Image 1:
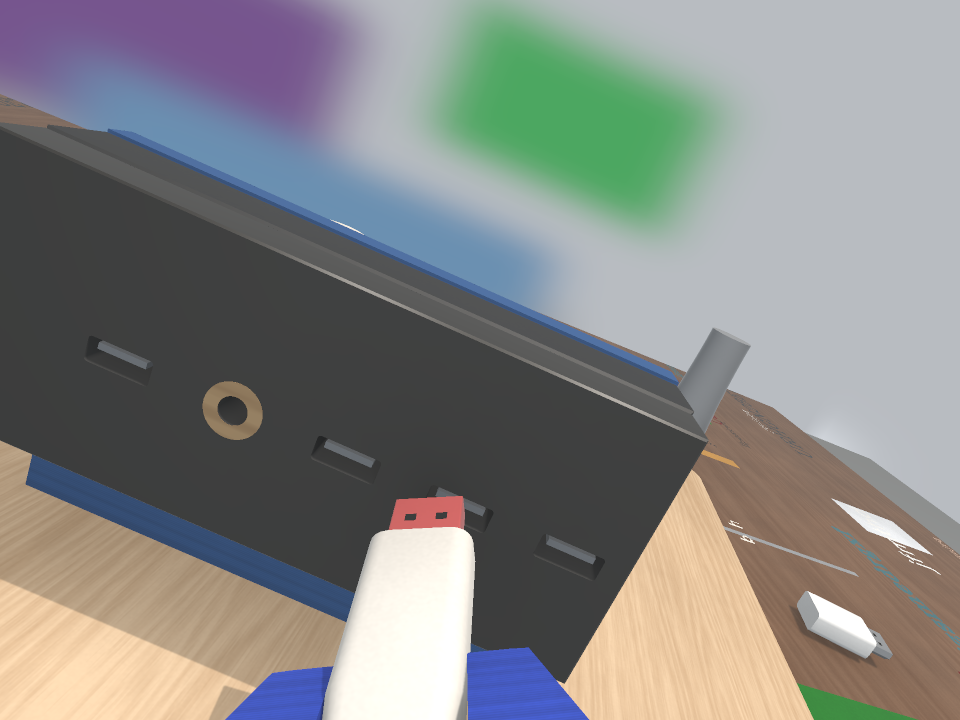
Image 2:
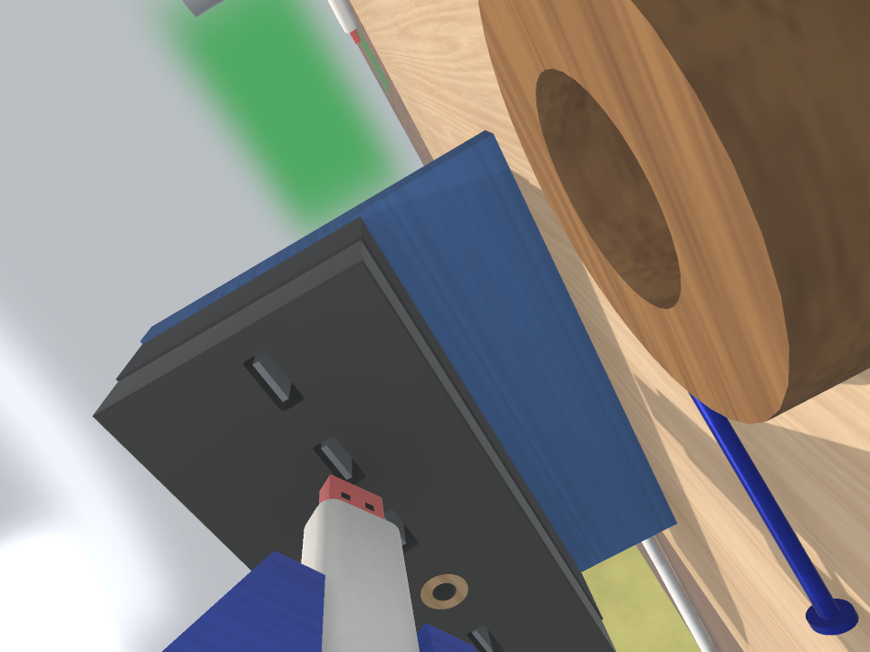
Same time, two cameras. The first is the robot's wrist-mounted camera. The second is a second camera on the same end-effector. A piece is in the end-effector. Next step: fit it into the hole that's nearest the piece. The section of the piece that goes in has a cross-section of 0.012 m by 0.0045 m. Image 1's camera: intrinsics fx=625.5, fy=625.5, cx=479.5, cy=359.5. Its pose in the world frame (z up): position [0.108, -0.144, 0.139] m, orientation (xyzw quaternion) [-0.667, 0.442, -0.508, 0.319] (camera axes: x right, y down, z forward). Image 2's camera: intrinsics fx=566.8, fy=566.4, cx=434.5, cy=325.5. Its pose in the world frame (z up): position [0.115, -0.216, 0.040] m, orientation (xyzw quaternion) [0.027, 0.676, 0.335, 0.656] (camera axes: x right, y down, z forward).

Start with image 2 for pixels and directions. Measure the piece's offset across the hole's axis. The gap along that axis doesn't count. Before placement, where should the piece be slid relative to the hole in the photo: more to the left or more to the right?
It should be slid more to the left.
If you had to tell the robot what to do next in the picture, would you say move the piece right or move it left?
I'd say move it left.
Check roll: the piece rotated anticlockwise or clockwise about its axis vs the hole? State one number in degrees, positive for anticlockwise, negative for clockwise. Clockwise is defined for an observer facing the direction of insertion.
28
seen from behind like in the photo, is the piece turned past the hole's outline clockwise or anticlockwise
anticlockwise
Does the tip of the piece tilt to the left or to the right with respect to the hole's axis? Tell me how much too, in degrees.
1° left
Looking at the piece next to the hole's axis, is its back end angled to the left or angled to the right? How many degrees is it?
1° right
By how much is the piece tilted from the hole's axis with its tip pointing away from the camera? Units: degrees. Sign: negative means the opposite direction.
8
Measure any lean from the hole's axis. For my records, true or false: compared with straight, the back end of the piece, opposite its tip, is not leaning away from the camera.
True
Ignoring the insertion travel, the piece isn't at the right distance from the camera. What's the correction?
Bring it closer to the camera.
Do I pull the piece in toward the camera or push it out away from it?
Pull it in toward the camera, 4.5 mm.
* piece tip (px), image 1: (430, 507)
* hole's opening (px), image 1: (457, 509)
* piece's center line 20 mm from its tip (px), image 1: (417, 587)
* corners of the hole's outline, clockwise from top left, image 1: (431, 484), (494, 511), (483, 534), (421, 506)
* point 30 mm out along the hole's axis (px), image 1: (430, 614)
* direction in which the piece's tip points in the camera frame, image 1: [0.03, -0.38, 0.92]
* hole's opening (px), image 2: (340, 463)
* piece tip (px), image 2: (351, 494)
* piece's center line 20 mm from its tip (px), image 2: (353, 560)
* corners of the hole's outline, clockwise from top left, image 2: (311, 448), (334, 435), (367, 478), (346, 489)
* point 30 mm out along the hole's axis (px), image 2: (338, 582)
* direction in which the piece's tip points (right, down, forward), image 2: [-0.16, -0.28, 0.95]
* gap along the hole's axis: 4.2 mm
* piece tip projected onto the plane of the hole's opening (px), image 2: (351, 480)
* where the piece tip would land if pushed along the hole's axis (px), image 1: (434, 496)
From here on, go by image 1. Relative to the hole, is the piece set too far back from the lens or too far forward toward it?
Too far forward toward the lens, 1.2 mm.
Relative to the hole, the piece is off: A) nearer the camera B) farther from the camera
A
